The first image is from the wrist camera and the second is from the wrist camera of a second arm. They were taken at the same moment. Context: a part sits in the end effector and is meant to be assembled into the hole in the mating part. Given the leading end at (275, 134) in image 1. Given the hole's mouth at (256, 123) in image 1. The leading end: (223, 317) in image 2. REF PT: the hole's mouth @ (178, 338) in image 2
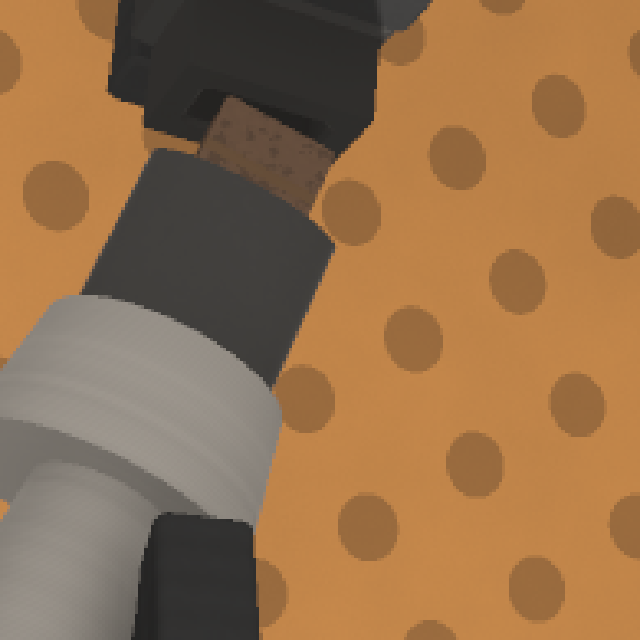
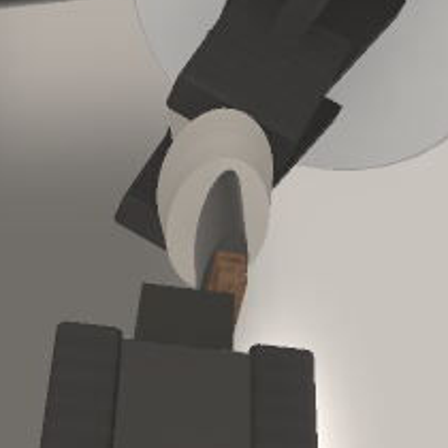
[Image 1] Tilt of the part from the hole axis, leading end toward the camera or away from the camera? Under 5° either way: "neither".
away
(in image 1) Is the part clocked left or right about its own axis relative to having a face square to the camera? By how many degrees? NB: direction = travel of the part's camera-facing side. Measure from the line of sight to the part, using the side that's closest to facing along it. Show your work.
Across its leading end, its midline runs from (224, 106) to (325, 162)
Square to the camera, that would run from (222, 110) to (328, 159)
So it's rolled about 6° right
=> right, 6°
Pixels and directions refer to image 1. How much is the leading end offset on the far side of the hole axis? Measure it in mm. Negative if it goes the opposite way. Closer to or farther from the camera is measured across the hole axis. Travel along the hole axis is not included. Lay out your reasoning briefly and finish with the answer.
Image 1: leading end at (275, 134), hole at (256, 123)
Image 2: leading end at (223, 317), hole at (178, 338)
Let g be the gap along the axis, d the offset away from image 1's camera, and s the offset to the right in image 1
s ≈ 1.5 mm
In image 1 it looks 0.7 mm out along the axis: 0.83 g + 0.56 d = 0.7
In image 2 it looks 4.9 mm across the axis (right is positive): -0.89 d + 0.46 s = 4.9
Solving: g = 4.0 mm, d = -4.7 mm
=> -4.7
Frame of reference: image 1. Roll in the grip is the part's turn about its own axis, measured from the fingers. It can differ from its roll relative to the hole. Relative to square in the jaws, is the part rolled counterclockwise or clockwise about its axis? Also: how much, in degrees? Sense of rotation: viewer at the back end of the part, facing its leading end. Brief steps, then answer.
Across its leading end, its midline runs from (224, 106) to (325, 162)
Square in the fingers, that would run from (221, 111) to (328, 157)
So it's rolled about 9° clockwise
=> clockwise, 9°
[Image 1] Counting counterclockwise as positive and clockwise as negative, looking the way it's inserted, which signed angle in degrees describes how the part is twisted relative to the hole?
4°
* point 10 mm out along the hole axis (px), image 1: (245, 231)
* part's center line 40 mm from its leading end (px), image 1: (72, 560)
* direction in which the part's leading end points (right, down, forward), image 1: [0.41, -0.81, 0.41]
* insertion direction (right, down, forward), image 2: [-0.04, 0.75, -0.66]
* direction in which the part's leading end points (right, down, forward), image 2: [0.00, 0.52, -0.85]
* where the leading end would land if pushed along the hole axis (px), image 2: (223, 345)
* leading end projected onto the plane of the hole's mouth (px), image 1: (279, 89)
